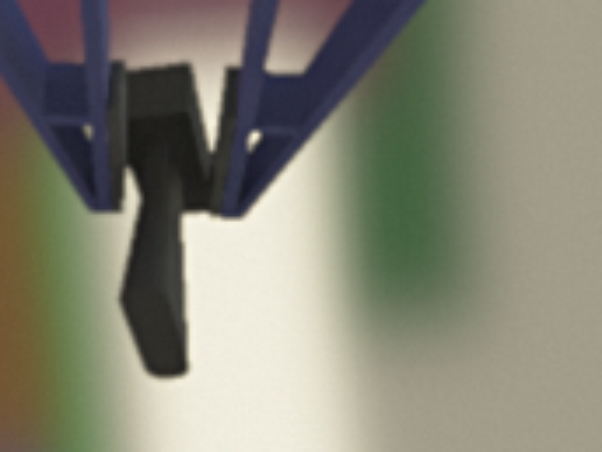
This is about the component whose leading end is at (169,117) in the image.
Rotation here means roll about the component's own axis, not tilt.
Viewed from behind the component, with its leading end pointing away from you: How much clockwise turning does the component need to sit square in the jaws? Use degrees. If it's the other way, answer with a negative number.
13
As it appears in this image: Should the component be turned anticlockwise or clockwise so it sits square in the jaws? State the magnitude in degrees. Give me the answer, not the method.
13° clockwise
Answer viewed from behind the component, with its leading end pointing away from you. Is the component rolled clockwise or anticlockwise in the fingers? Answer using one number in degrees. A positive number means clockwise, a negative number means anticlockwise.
-13
